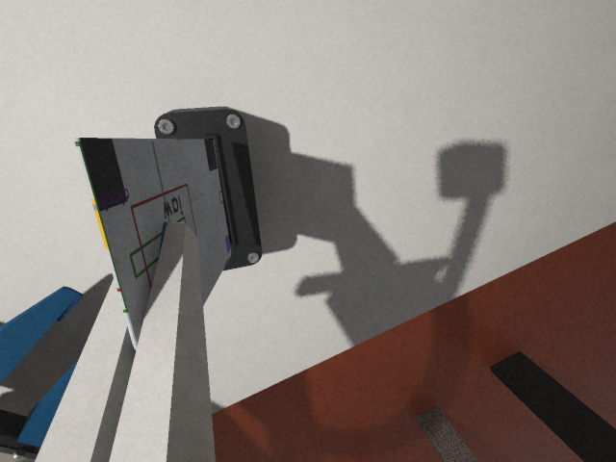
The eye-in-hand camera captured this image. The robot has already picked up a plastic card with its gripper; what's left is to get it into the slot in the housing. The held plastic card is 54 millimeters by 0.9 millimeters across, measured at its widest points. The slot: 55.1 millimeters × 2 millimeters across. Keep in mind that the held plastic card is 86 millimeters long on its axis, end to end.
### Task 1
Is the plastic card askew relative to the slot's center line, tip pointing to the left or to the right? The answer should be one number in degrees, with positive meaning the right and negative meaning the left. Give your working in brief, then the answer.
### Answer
Tip at [222, 200]
50 mm back along its center line: [184, 231]
If it were straight, that would be at [229, 248]
The difference has a component of 41.8 px to the left
At about 3.38 px/mm, that's 41.8 / 3.38 = 12.4 mm
Its back end leans asin(12.4 / 50) = 14° that way, so its tip points to the right
So: 14
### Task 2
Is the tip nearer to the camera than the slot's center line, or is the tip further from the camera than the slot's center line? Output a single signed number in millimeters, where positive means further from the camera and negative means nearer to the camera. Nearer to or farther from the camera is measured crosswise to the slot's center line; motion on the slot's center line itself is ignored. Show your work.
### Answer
Tip at [222, 200], slot at [221, 195]
Gap along the axis ≈ 12.3 mm
Pushed straight in, it lands at [221, 192]
Its miss has a component of 2.9 px nearer to the camera
Scale that way ≈ 1.94 px/mm
Offset = 2.9 / 1.94 = 1.5 mm
So: -1.5
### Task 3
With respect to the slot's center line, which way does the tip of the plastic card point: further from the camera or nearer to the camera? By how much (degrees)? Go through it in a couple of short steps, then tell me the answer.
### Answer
Tip at [222, 200]
50 mm back along its center line: [184, 231]
If it were straight, that would be at [229, 248]
The difference has a component of 20.5 px nearer to the camera
At about 2.92 px/mm, that's 20.5 / 2.92 = 7.0 mm
Its back end leans asin(7.0 / 50) = 8° that way, so its tip points further from the camera
So: 8 deg further
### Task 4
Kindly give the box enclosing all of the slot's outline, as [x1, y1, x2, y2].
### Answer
[209, 139, 232, 243]
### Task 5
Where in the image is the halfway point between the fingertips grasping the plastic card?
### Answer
[168, 229]
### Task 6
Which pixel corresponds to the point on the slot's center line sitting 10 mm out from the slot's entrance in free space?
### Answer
[222, 201]
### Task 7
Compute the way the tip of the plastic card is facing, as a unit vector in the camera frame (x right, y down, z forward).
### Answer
[-0.05, -0.29, 0.96]
